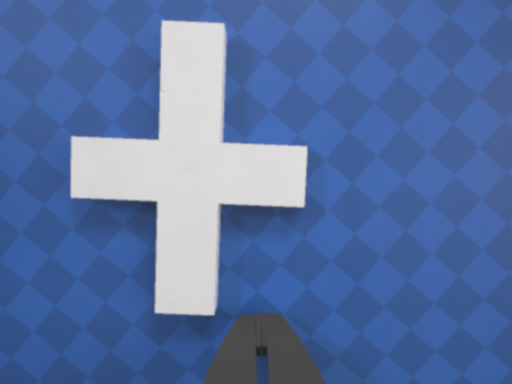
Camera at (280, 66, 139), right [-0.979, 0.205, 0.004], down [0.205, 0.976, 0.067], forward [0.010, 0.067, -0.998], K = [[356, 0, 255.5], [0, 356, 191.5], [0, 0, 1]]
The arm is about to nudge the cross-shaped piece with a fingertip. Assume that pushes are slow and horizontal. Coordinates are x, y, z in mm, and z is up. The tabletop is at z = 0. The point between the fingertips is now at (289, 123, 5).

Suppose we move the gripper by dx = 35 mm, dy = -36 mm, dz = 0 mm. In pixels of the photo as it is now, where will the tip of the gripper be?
(151, 245)

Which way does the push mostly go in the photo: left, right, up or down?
left

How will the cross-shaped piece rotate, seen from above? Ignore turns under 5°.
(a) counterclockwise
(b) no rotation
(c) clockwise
c

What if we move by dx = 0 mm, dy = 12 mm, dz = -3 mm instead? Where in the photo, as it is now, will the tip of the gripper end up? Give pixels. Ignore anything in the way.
(266, 342)
